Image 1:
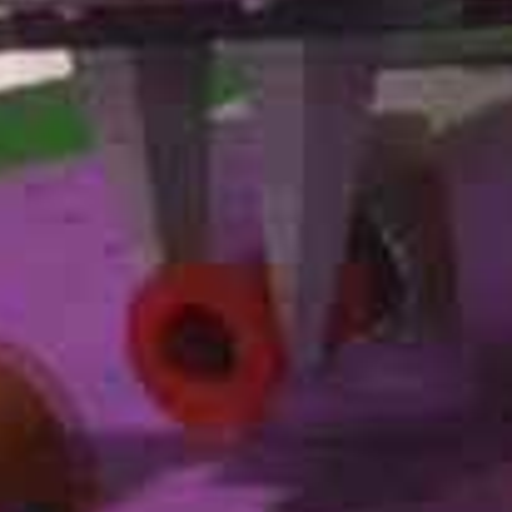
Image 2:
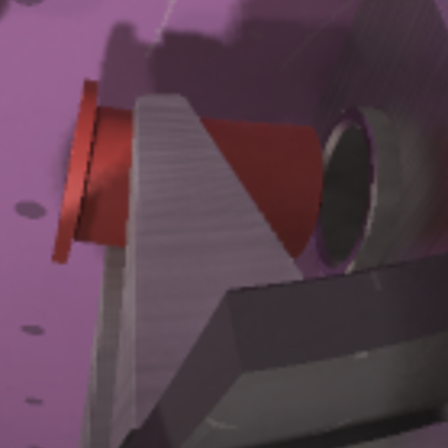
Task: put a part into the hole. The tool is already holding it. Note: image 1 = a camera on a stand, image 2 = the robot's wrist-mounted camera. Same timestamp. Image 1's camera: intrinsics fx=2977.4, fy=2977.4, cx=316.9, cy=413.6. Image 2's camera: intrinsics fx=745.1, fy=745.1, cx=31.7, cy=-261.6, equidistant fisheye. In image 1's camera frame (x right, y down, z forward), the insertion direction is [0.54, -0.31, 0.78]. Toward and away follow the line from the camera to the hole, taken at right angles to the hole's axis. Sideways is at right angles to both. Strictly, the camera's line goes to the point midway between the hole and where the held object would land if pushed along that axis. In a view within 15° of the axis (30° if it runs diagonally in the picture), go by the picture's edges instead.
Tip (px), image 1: (315, 288)
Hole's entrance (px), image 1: (337, 278)
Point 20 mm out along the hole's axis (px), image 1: (267, 313)
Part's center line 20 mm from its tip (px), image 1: (244, 324)
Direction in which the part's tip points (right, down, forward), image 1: [0.54, -0.31, 0.78]
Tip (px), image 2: (298, 192)
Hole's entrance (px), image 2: (339, 194)
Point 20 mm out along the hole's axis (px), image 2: (203, 186)
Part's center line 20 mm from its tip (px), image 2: (159, 182)
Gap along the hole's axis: 0.006 m
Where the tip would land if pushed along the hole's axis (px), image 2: (339, 193)
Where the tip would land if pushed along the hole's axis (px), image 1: (336, 278)
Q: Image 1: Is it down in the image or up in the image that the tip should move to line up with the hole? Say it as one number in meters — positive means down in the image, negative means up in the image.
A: 0.000
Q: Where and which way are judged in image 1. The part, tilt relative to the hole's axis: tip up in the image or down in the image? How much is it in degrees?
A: 0°
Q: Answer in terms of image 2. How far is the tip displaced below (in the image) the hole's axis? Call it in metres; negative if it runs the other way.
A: 0.000
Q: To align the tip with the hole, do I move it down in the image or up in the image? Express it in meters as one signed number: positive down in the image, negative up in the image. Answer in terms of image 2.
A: 0.000
